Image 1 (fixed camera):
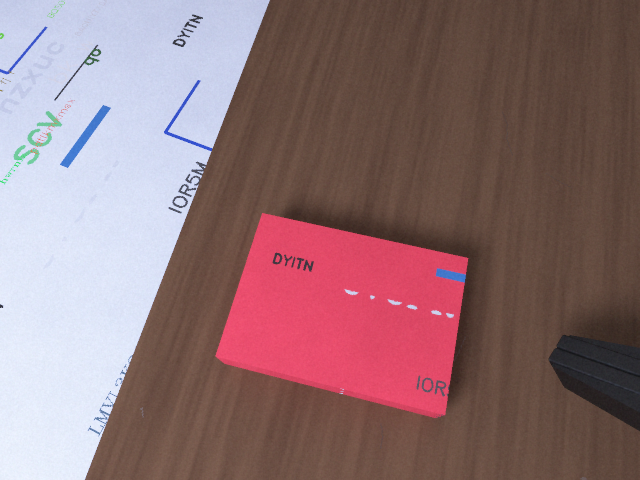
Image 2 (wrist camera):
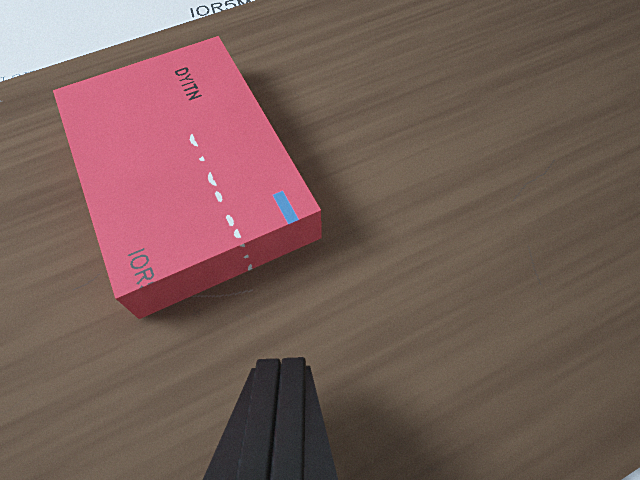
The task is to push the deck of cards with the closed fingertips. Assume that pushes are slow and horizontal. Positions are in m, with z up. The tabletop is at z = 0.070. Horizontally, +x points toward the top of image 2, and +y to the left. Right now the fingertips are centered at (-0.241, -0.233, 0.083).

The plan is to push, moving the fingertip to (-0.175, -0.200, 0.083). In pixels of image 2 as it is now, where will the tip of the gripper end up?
(190, 178)

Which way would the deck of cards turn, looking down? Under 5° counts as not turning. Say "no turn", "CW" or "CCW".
no turn

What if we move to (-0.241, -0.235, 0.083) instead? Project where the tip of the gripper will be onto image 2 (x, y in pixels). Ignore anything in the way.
(290, 388)

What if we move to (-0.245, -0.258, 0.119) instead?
(404, 377)
